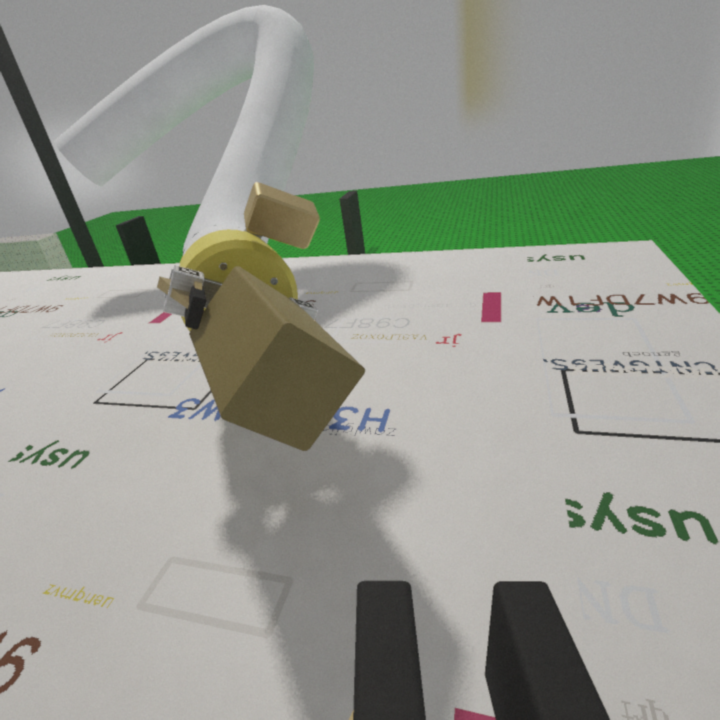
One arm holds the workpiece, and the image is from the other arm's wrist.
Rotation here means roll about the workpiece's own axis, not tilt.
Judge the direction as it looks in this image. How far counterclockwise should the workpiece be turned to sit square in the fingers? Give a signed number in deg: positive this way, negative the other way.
+18
